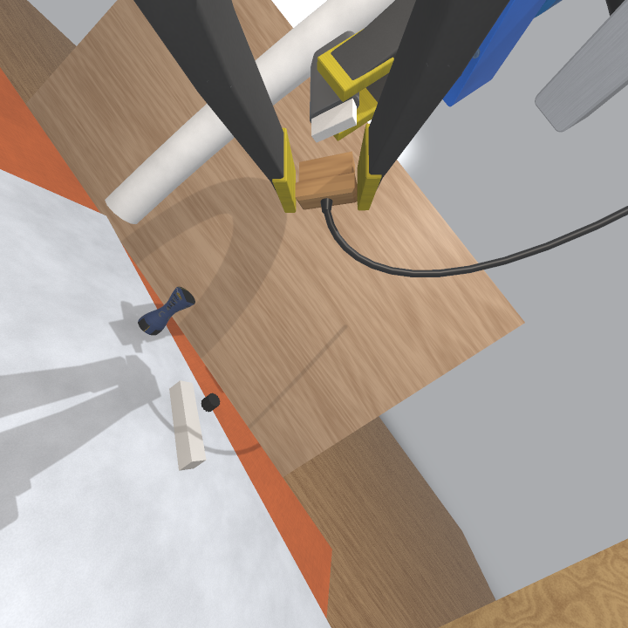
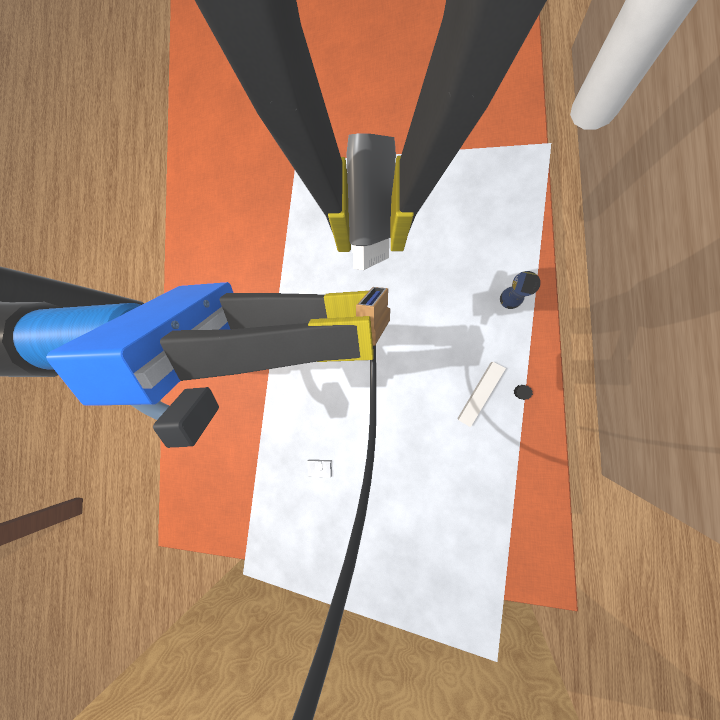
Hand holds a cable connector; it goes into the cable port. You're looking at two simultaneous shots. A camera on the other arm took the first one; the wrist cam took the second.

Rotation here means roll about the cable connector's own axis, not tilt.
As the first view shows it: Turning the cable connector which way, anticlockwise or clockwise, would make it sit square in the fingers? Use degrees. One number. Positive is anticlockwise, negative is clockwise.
-30.7
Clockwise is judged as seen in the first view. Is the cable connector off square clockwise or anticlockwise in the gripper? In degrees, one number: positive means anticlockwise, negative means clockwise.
30.7
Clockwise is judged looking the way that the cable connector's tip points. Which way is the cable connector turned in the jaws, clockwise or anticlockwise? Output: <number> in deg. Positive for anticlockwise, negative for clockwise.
-30.7
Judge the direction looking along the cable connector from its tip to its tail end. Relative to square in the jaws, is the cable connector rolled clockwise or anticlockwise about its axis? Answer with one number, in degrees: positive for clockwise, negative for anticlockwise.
-30.7
